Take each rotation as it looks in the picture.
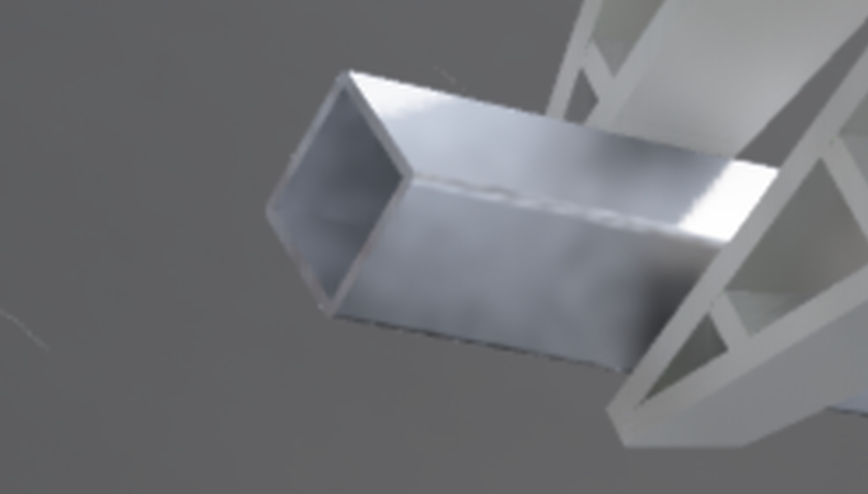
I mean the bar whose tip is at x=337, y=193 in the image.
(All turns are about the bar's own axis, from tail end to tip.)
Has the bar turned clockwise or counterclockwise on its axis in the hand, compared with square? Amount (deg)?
13° counterclockwise
